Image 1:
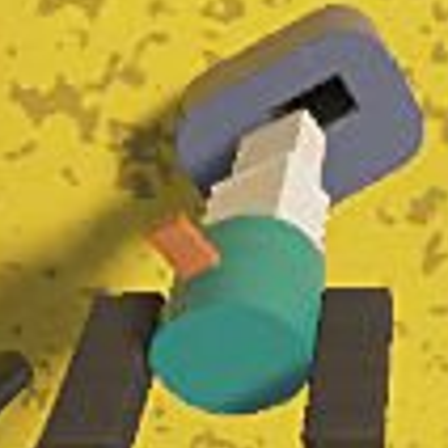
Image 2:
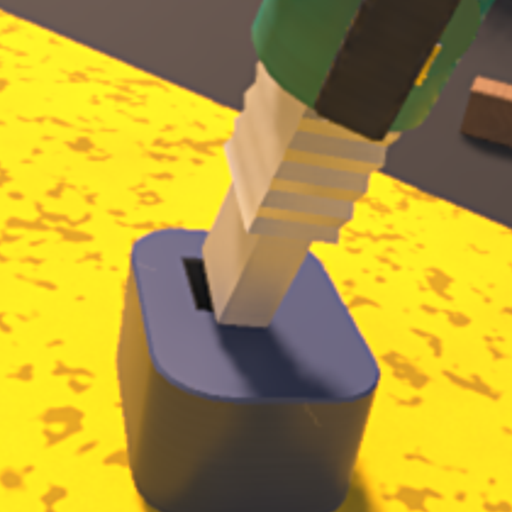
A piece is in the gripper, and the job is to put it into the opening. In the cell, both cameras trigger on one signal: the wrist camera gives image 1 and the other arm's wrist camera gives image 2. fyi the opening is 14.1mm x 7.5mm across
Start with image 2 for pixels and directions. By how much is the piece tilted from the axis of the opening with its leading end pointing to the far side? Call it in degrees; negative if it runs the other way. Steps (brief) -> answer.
If it were straight, the piece would be seen about 60° from end-on
It's seen about 48° from end-on
Its back end leans 60 - 48 = 12° to the near side, so its leading end points to the far side
Answer: +12
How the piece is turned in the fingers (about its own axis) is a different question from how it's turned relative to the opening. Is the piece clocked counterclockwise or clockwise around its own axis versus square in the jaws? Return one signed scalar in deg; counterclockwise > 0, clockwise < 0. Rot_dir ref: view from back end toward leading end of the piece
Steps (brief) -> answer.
Across its leading end, its midline runs from (209, 286) to (255, 291)
Square in the fingers, that would run from (210, 278) to (255, 299)
So it's rolled about 27° counterclockwise
Answer: +27
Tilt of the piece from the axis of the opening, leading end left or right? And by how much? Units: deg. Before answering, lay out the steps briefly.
Leading end at (232, 289)
20 mm back along its center line: (284, 182)
If it were straight, that would be at (258, 157)
The difference has a component of 29.3 px right
At about 7.78 px/mm, that's 29.3 / 7.78 = 3.8 mm
Its back end leans asin(3.8 / 20) = 11° that way, so its leading end points left
Answer: Left, 11°
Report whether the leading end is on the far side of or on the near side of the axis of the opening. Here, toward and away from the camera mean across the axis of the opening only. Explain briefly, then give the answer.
Image 2: leading end at (232, 289), opening at (216, 283)
Image 1: leading end at (284, 136), opening at (314, 110)
Let g be the gap along the axis, d the offset away from image 2's camera, and s the offset to the right in image 2
s ≈ 2.4 mm
In image 2 it looks -0.3 mm out along the axis: 0.87 g + 0.49 d - 0.01 s = -0.3
In image 1 it looks -6.5 mm across the axis (right is positive): 1.0 d + 0.04 s = -6.5
Solving: g = 3.4 mm, d = -6.6 mm
Answer: Near side
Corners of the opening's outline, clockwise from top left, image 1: (271, 111), (337, 75), (356, 108), (291, 143)
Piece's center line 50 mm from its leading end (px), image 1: (240, 323)
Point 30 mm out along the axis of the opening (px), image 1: (327, 170)
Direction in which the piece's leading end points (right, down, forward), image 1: [0.00, -0.57, 0.82]
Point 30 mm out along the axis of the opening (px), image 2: (253, 91)
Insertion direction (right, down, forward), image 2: [-0.19, 0.90, 0.40]
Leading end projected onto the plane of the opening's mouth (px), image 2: (228, 309)
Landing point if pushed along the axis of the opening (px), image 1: (283, 129)
